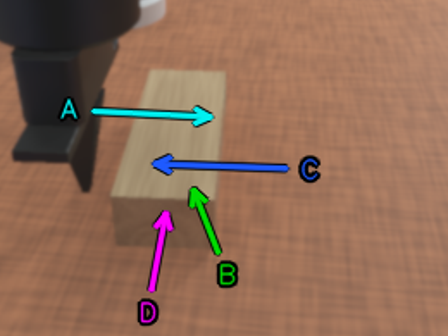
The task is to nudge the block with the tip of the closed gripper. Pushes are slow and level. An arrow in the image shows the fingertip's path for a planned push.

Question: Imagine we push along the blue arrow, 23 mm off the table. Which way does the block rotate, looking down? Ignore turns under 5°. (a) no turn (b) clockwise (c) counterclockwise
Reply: b

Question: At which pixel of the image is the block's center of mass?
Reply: [178, 147]
